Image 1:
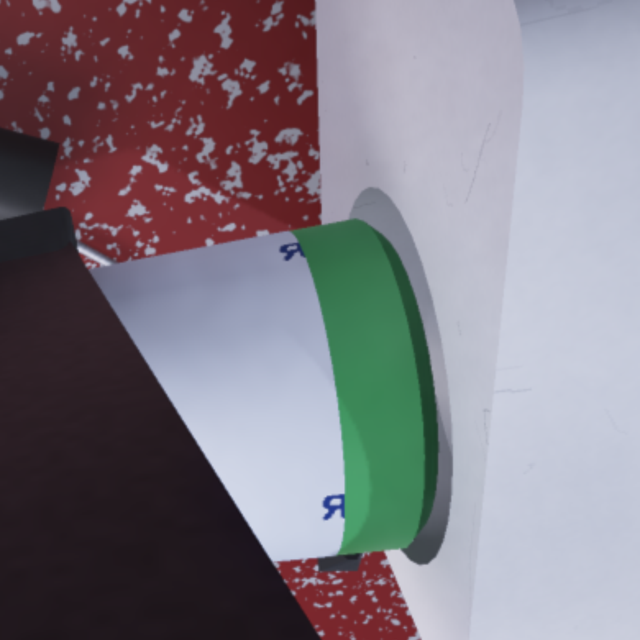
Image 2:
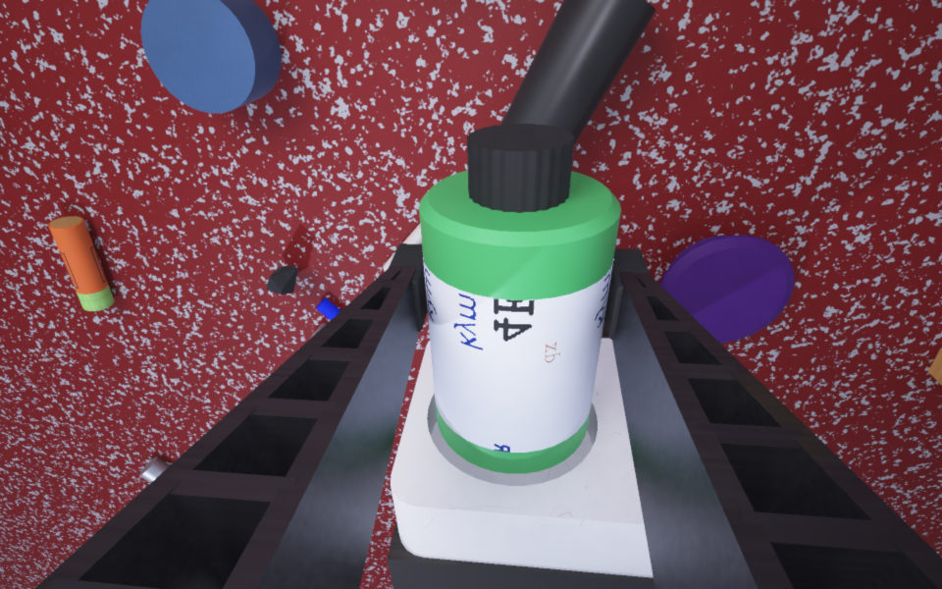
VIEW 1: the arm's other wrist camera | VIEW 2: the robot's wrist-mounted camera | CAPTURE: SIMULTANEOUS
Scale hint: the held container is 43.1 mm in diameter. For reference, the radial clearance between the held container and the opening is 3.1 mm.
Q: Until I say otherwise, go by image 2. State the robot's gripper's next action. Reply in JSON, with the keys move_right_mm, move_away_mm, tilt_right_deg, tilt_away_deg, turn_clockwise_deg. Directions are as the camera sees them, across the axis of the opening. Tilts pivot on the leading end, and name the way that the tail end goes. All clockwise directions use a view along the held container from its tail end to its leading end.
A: {"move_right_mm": 0.0, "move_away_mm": 1.2, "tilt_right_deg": 0, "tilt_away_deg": 0, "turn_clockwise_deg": 0}
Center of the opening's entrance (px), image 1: (386, 377)
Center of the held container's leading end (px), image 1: (387, 382)
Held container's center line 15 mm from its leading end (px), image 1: (267, 399)
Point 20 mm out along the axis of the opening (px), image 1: (229, 400)
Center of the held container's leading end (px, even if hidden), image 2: (511, 415)
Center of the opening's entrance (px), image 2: (511, 412)
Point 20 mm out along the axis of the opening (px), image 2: (512, 359)
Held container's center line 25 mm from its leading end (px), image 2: (513, 347)
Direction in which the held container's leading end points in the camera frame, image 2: [0.03, 0.85, 0.53]
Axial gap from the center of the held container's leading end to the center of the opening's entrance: 0 mm
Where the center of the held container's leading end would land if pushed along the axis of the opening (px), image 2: (511, 415)
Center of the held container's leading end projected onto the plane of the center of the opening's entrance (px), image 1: (388, 382)
